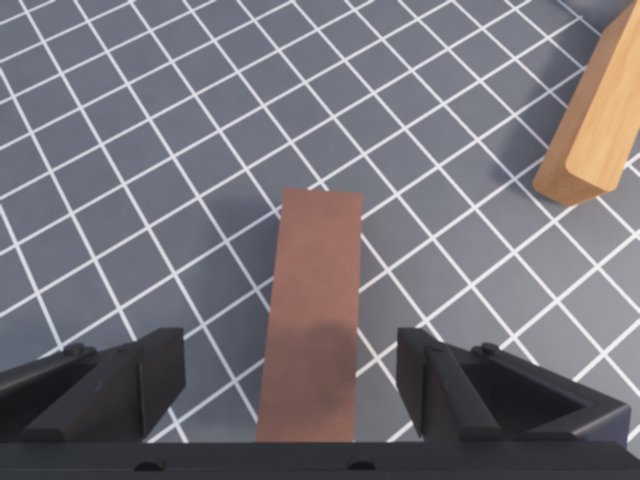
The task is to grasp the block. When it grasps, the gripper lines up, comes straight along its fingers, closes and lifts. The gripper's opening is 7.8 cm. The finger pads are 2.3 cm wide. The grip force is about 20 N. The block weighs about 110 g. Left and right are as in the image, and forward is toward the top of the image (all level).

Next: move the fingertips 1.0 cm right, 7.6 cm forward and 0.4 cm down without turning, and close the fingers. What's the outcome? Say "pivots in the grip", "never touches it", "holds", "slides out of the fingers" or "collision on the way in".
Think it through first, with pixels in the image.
Open fingertips: (232, 174) and (404, 174)
Their height above the table: 3.8 cm
Way in: clear.
Between the pads: nothing. They close 0.5 cm short of it.
Answer: never touches it
